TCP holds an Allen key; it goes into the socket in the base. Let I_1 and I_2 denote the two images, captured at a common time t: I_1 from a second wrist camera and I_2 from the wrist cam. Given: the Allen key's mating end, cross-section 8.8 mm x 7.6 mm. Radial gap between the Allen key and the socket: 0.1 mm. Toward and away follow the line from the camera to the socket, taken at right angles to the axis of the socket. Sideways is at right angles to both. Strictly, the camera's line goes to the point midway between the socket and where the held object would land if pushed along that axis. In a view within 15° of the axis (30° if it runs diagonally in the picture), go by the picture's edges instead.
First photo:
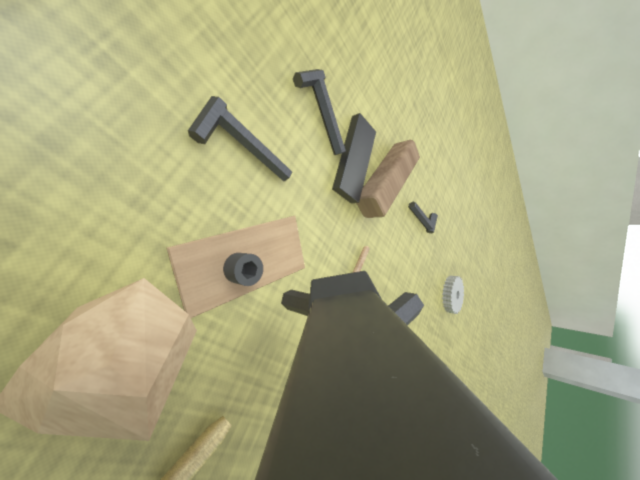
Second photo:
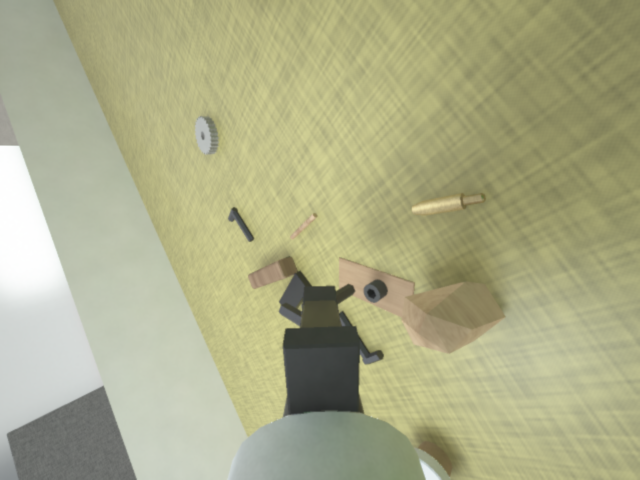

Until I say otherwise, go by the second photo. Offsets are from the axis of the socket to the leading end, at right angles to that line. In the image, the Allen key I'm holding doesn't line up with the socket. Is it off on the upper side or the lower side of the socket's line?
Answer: upper
